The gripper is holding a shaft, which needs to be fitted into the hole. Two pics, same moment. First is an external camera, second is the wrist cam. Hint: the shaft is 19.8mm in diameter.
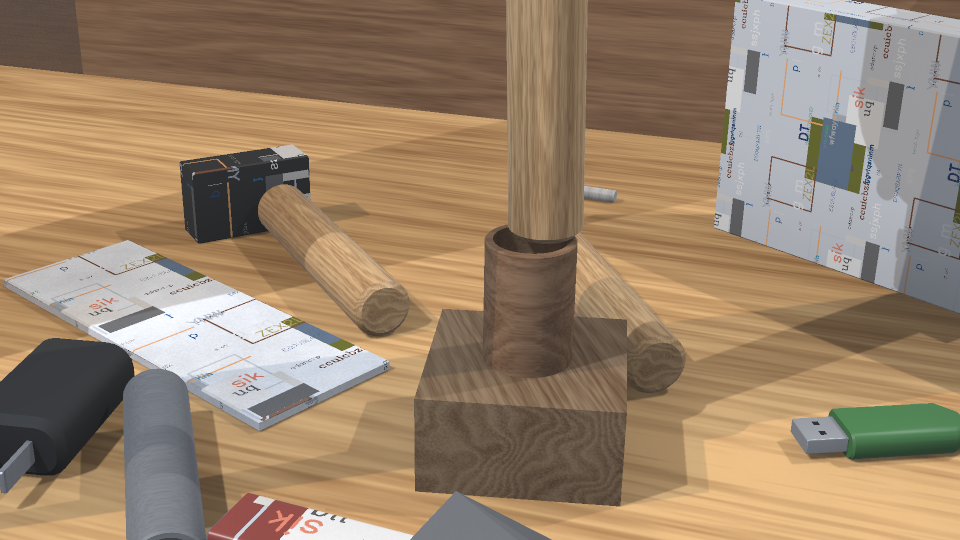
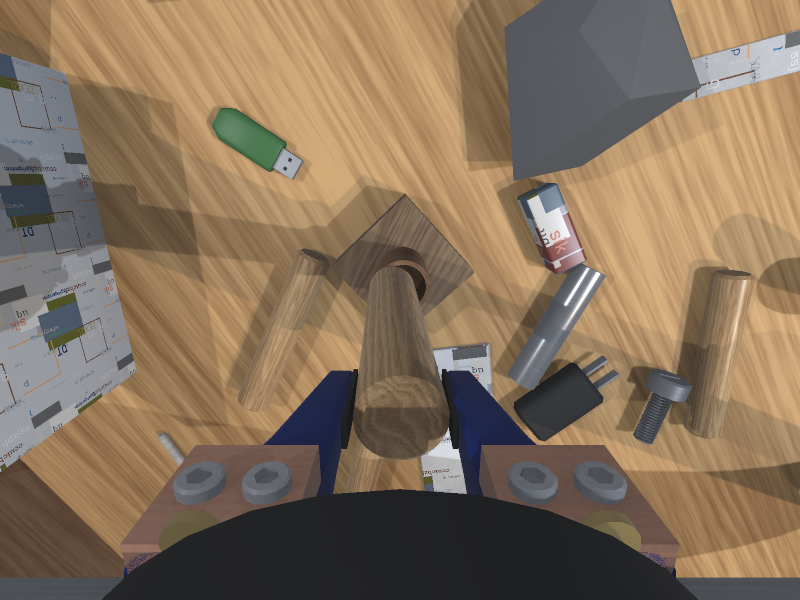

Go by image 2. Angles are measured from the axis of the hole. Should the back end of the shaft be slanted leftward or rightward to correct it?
It should be slanted leftward.
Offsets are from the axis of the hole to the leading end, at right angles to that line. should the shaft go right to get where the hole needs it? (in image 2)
yes
